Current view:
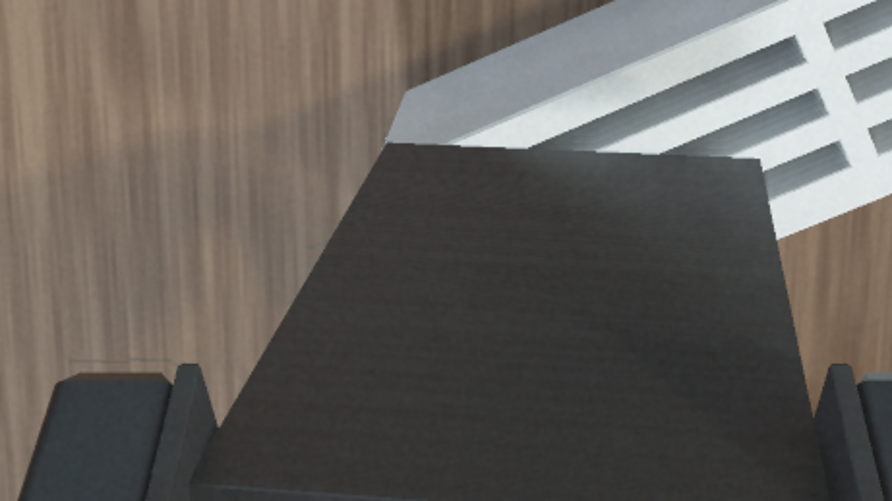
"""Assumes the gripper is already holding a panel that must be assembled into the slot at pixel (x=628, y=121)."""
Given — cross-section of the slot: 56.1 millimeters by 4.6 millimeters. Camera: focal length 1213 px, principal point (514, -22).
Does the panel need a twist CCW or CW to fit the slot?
It needs a 25° twist CCW.
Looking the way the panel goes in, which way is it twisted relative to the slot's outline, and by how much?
Clockwise, 25°
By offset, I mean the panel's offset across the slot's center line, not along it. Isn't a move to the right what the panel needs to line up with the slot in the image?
Yes
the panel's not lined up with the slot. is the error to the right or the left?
to the left
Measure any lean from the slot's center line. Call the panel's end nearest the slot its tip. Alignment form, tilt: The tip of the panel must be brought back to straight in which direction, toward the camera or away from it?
The tip must be brought back 2° away from the camera.
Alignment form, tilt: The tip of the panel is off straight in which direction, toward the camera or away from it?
The tip is off straight by 2° toward the camera.
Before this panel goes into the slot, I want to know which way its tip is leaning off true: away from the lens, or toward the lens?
Toward the lens
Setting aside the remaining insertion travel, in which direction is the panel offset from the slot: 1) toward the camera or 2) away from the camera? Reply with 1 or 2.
2
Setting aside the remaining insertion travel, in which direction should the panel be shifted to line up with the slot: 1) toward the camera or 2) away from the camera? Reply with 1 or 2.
1
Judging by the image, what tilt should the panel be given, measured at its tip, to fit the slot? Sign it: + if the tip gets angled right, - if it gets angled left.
-5°
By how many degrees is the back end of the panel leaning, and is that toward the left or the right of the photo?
5°, toward the left.
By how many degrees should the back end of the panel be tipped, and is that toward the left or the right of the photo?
5°, toward the right.
